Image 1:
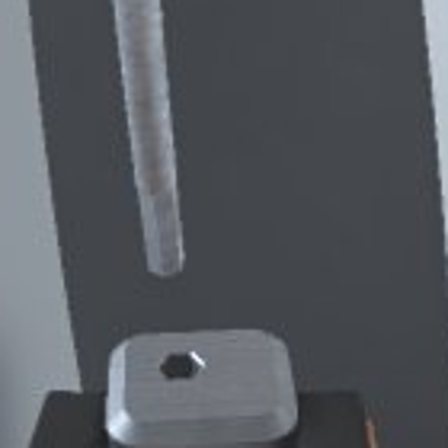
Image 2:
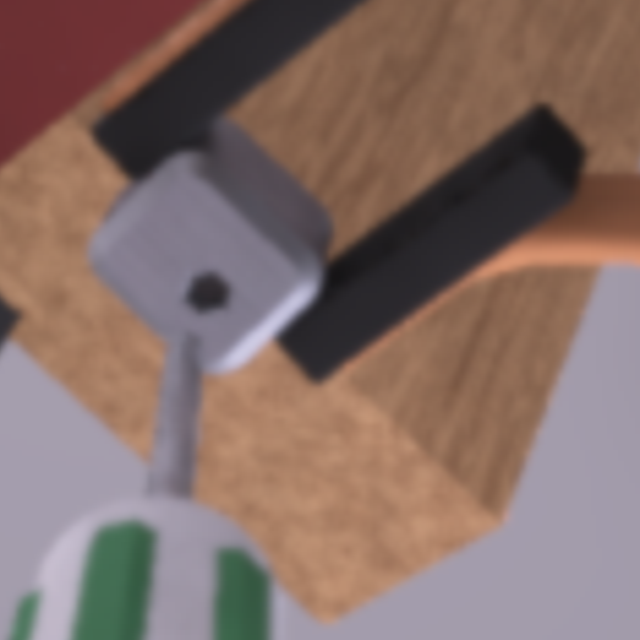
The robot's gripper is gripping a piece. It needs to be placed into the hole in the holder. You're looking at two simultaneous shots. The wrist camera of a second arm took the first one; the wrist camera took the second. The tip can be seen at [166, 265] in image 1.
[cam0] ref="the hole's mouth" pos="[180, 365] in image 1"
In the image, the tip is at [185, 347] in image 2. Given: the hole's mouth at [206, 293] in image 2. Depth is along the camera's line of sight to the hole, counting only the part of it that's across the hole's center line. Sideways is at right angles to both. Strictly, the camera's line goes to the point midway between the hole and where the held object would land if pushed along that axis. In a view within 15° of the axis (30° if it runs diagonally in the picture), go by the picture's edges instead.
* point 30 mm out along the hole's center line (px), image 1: [164, 96]
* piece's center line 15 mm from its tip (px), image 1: [151, 136]
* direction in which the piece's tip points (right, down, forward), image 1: [0.02, 0.83, 0.56]
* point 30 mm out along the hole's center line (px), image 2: [158, 404]
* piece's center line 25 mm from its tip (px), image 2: [176, 430]
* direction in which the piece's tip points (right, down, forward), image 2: [0.04, -0.18, 0.98]
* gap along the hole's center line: 11.8 mm
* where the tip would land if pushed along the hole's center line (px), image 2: [203, 306]
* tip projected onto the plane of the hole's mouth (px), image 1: [173, 358]

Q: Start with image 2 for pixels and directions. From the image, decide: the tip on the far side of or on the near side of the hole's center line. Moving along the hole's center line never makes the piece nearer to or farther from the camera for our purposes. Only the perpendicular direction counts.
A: far side

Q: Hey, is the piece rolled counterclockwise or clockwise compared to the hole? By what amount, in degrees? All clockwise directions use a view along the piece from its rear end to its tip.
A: Can't tell exactly from this view: probably between 5 degrees counterclockwise and 35 degrees counterclockwise. I'd look again from closer, or from another side.

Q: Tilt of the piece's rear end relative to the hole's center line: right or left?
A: right

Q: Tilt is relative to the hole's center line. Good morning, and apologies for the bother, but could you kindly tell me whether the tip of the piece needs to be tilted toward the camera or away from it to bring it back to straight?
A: Toward
